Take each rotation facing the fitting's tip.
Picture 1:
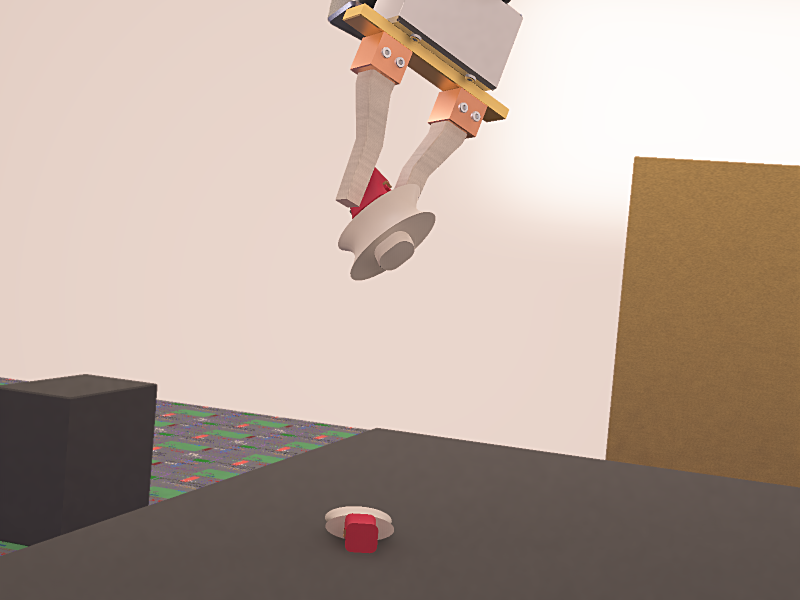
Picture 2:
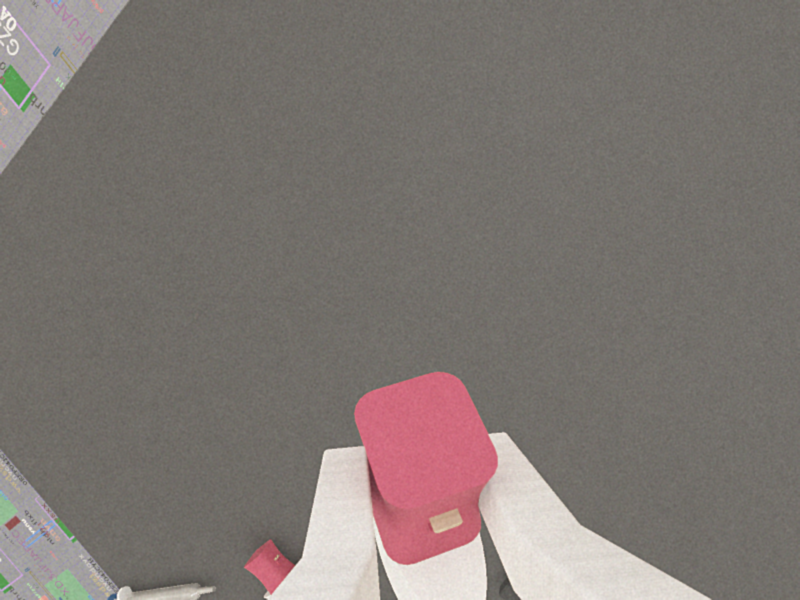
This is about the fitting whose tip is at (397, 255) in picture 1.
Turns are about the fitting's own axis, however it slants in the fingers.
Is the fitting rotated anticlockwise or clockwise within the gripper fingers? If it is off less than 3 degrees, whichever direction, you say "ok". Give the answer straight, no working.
clockwise

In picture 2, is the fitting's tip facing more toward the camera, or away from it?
away
